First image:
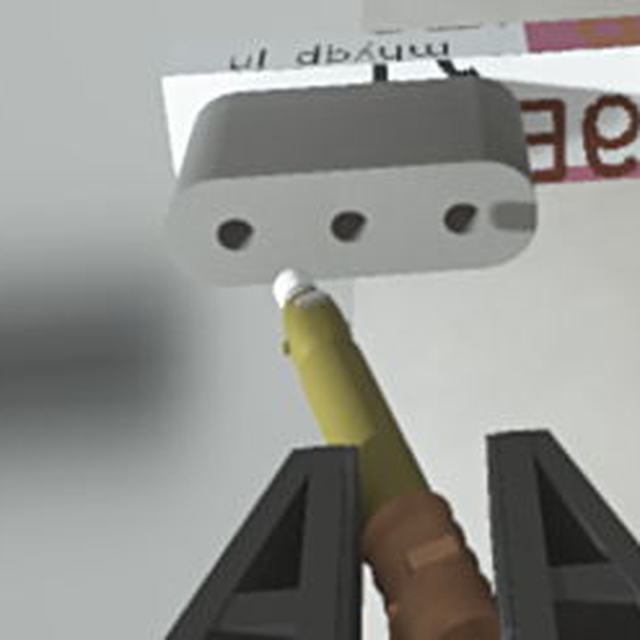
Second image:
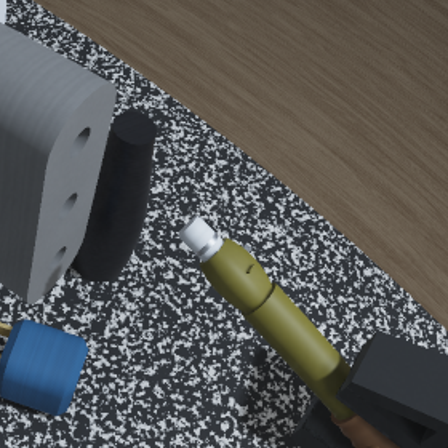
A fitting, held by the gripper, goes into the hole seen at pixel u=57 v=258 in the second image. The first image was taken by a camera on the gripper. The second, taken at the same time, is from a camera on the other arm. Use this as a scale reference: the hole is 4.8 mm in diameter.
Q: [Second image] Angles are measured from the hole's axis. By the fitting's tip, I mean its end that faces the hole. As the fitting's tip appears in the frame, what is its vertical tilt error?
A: Tip tilted up
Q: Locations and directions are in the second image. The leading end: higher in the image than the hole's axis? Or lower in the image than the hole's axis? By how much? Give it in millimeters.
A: higher, 15.4 mm
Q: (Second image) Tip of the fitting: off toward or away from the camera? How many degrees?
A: Toward, 17°
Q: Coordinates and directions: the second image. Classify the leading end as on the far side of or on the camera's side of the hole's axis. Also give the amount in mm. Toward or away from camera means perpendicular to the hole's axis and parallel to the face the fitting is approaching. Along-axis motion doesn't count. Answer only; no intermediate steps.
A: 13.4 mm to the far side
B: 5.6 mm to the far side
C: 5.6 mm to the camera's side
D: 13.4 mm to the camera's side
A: D
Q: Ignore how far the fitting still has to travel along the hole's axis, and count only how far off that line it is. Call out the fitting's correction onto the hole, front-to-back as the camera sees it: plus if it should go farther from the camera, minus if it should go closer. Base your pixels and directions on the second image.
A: +13.4 mm
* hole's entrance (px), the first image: (462, 218)
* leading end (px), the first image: (292, 282)
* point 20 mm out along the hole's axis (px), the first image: (471, 327)
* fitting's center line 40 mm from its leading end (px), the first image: (417, 554)
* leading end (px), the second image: (187, 225)
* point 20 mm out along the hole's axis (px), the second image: (156, 328)
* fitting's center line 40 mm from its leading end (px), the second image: (361, 413)
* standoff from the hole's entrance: 16.6 mm
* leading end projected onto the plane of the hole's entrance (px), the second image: (92, 163)
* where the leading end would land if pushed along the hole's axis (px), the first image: (303, 195)
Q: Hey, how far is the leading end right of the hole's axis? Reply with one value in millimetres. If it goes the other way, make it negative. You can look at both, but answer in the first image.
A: -20.1
